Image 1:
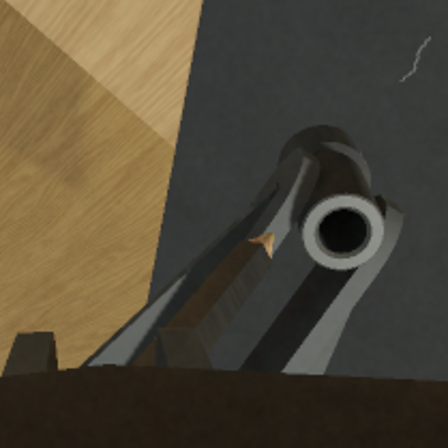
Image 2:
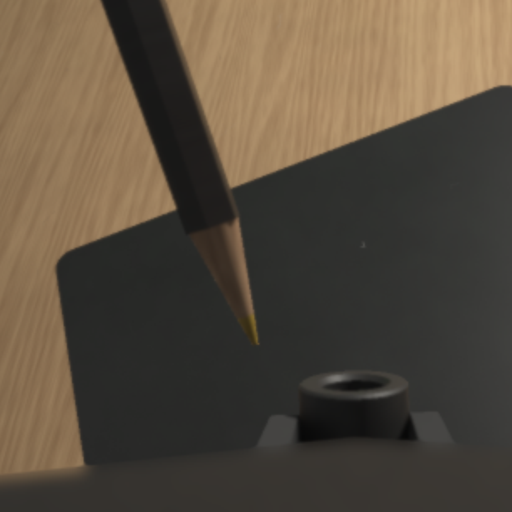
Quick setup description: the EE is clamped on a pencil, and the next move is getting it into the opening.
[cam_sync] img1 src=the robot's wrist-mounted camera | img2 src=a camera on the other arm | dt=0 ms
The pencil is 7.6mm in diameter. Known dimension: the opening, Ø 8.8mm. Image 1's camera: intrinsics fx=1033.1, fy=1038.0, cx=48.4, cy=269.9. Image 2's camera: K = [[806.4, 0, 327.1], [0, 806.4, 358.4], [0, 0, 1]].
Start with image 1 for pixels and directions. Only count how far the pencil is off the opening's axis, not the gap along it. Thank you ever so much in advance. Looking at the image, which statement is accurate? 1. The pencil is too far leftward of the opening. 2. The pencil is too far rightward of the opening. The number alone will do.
1
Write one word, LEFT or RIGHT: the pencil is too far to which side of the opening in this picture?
LEFT
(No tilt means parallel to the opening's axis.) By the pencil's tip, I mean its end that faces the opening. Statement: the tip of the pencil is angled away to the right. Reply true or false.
true
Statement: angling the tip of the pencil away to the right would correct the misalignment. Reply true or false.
false
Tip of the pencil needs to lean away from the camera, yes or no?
No
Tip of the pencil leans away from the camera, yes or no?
Yes
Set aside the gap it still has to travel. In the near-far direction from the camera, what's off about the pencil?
It's too near the camera.
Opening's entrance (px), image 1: (343,233)
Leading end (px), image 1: (271,234)
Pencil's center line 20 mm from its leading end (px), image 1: (245,267)
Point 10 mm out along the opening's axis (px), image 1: (350,253)
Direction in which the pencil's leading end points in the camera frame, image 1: [0.40, -0.30, 0.87]
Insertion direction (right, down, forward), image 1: [0.14, -0.39, 0.91]
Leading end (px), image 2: (255,344)
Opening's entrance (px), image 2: (353,382)
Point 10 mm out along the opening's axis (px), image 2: (351,310)
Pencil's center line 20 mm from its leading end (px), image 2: (202,195)
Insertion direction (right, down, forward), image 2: [0.03, 0.98, 0.21]
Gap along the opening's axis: 7 mm
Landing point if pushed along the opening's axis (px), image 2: (257,393)
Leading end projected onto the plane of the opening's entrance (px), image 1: (269,221)
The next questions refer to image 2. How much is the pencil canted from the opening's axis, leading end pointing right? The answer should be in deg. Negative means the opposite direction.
16
